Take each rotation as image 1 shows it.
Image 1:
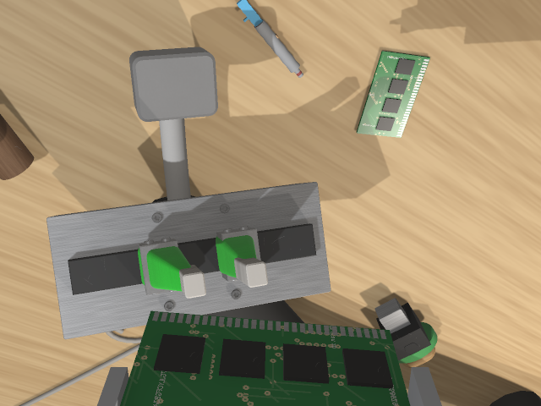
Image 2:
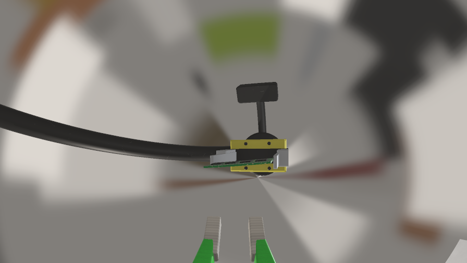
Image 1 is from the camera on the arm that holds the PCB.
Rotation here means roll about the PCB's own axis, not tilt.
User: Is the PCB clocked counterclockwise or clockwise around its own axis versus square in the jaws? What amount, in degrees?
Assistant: clockwise, 5°
